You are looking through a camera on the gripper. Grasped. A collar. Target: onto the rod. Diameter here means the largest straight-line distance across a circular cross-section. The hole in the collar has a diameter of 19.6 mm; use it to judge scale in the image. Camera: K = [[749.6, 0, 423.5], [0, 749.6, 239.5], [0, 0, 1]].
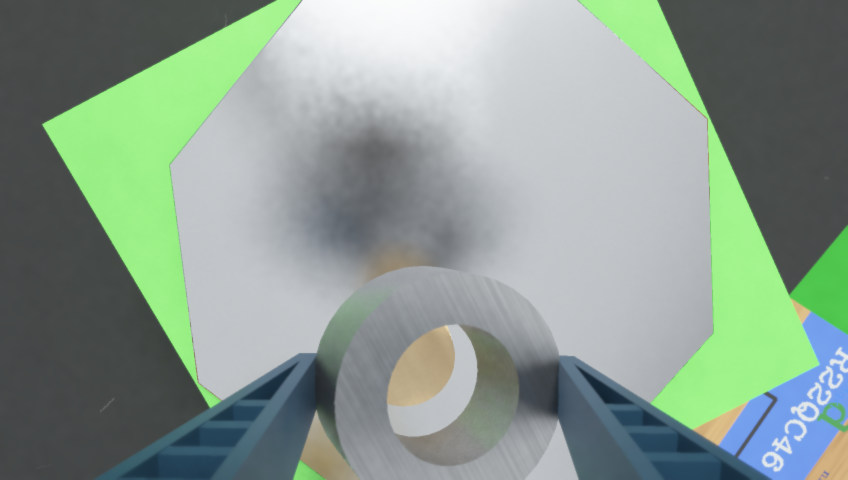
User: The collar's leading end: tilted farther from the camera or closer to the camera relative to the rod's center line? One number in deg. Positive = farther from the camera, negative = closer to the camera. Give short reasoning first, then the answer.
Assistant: Leading end at [419, 374]
10 mm back along its center line: [443, 388]
If it were straight, that would be at [422, 396]
The difference has a component of 4.6 px closer to the camera
At about 6.72 px/mm, that's 4.6 / 6.72 = 0.7 mm
Its tail end leans asin(0.7 / 10) = 4° that way, so its leading end points farther from the camera
So: 4
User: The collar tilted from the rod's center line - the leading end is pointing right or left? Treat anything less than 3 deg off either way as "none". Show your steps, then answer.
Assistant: Leading end at [419, 374]
10 mm back along its center line: [443, 388]
If it were straight, that would be at [422, 396]
The difference has a component of 21.0 px right
At about 6.99 px/mm, that's 21.0 / 6.99 = 3.0 mm
Its tail end leans asin(3.0 / 10) = 17° that way, so its leading end points left
So: left
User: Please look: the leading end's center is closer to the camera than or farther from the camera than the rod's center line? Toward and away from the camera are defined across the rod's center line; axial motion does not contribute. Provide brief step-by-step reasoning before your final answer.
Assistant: Leading end at [419, 374], rod at [404, 357]
Gap along the axis ≈ 23.8 mm
Pushed straight on, it lands at [414, 333]
Its miss has a component of 22.5 px closer to the camera
Scale that way ≈ 5.17 px/mm
Offset = 22.5 / 5.17 = 4.4 mm
So: closer
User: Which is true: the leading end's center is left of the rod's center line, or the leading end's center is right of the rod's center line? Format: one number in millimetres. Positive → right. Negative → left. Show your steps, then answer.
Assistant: Leading end at [419, 374], rod at [404, 357]
Gap along the axis ≈ 23.8 mm
Pushed straight on, it lands at [414, 333]
Its miss has a component of 12.2 px right
Scale that way ≈ 5.33 px/mm
Offset = 12.2 / 5.33 = 2.3 mm
So: 2.3
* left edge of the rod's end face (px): [353, 363]
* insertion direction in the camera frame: [-0.05, -0.14, 0.99]
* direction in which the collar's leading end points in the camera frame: [-0.34, -0.03, 0.94]
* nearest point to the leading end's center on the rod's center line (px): [408, 402]
